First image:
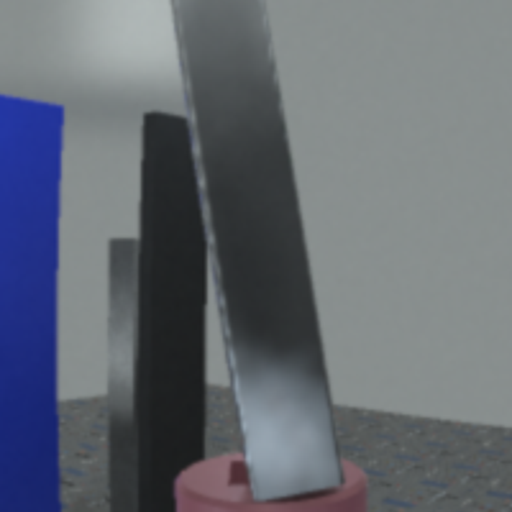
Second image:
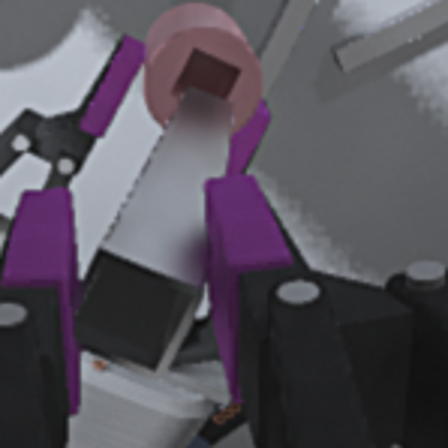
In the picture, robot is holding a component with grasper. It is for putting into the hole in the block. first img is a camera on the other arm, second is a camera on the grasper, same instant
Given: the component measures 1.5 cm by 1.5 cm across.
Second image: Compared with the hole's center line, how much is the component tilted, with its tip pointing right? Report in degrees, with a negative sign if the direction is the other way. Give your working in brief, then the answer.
Tip at (201, 118)
50 mm back along its center line: (187, 159)
If it were straight, that would be at (213, 174)
The difference has a component of 26.7 px left
At about 4.45 px/mm, that's 26.7 / 4.45 = 6.0 mm
Its back end leans asin(6.0 / 50) = 7° that way, so its tip points right
Answer: 7

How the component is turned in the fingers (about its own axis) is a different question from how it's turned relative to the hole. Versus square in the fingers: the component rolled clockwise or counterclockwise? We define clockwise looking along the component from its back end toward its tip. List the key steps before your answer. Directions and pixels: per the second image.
Across its tip, its midline runs from (176, 108) to (226, 128)
Square in the fingers, that would run from (174, 120) to (228, 116)
So it's rolled about 26° clockwise
Answer: Clockwise

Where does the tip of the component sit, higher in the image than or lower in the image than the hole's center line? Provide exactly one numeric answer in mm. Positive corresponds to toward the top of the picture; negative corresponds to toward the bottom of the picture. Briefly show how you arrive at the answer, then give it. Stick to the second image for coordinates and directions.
Tip at (201, 118), hole at (206, 82)
Gap along the axis ≈ 1.3 mm
Pushed straight in, it lands at (201, 117)
Its miss has a component of 35.2 px toward the bottom of the picture
Scale that way ≈ 3.4 px/mm
Offset = 35.2 / 3.4 = 10.4 mm
Answer: -10.4

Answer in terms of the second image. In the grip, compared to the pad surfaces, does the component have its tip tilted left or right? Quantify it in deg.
Right, 10°

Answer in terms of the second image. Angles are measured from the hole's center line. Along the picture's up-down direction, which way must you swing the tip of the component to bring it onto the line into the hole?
Upward
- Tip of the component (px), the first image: (294, 480)
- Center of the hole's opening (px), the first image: (271, 471)
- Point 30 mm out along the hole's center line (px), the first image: (267, 307)
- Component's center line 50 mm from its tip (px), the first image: (245, 185)
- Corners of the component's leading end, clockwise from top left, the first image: (246, 476), (329, 460), (346, 483), (253, 502)
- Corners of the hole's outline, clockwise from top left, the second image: (194, 46), (242, 69), (217, 116), (169, 94)
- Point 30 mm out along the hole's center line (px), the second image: (213, 108)
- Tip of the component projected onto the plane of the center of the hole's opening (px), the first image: (294, 487)

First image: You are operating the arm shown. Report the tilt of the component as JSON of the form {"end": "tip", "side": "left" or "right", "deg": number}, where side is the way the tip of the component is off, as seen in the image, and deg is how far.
{"end": "tip", "side": "right", "deg": 8}

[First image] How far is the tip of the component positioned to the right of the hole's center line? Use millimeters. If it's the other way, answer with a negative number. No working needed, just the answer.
3.9
